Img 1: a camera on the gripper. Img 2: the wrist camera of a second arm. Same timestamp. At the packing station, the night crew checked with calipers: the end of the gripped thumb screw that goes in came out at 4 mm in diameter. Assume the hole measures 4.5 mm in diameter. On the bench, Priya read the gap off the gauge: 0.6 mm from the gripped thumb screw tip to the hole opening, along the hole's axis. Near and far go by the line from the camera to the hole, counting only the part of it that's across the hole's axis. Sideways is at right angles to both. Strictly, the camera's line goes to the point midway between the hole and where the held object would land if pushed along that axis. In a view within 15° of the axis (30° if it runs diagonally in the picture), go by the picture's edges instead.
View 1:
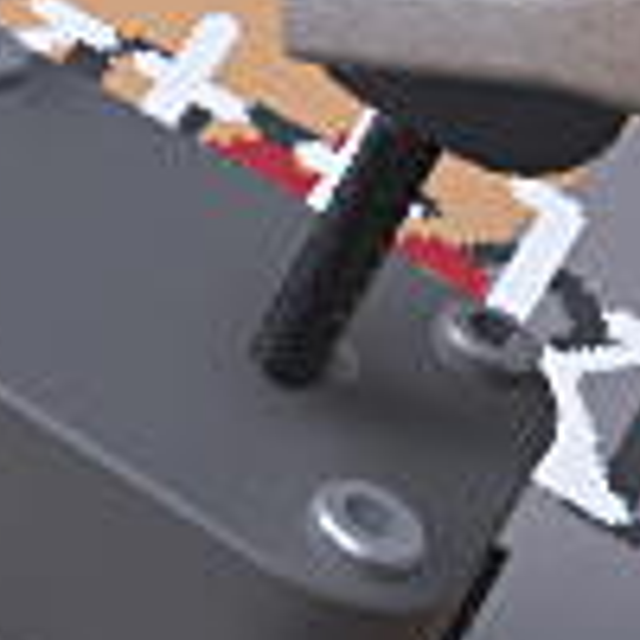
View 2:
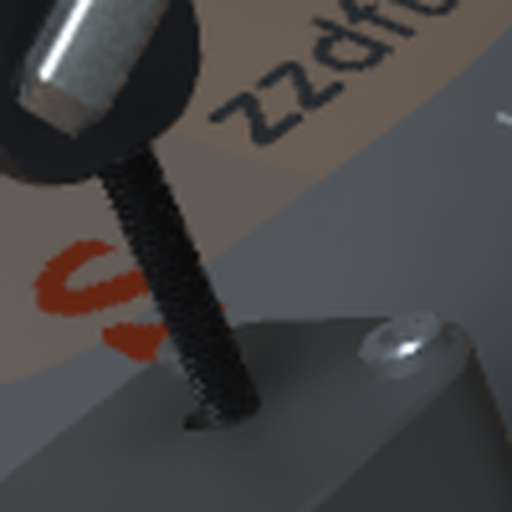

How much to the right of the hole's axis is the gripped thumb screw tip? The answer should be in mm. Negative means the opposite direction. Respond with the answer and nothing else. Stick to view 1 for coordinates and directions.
-1.5
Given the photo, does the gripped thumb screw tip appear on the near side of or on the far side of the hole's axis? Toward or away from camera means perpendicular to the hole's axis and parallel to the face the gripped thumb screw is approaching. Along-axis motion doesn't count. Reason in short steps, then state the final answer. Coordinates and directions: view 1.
View 1: tip at [281, 367], hole at [317, 356]
View 2: tip at [234, 413], hole at [214, 411]
Let g be the gap along the axis, d the offset away from view 1's camera, and s the offset to the right in view 1
s ≈ -1.5 mm
In view 1 it looks -1.5 mm out along the axis: 0.83 g + 0.56 d = -1.5
In view 2 it looks 1.1 mm across the axis (right is positive): -0.63 d + 0.77 s = 1.1
Solving: g = 0.6 mm, d = -3.6 mm
=> near side
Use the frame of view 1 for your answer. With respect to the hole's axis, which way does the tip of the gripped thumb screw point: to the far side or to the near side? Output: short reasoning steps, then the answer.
If it were straight, the gripped thumb screw would be seen about 55° from end-on
It's seen about 53° from end-on
Its tail end leans 55 - 53 = 2° to the near side, so its tip points to the far side
=> far side
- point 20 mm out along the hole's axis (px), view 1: [461, 79]
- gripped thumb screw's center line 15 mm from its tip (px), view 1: [389, 168]
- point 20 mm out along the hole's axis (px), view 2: [78, 137]
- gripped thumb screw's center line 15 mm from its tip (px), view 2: [143, 204]
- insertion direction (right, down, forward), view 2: [0.37, 0.77, 0.51]
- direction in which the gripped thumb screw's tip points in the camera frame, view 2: [0.33, 0.78, 0.53]
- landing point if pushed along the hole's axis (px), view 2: [238, 421]
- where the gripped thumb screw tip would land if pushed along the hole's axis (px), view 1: [277, 375]
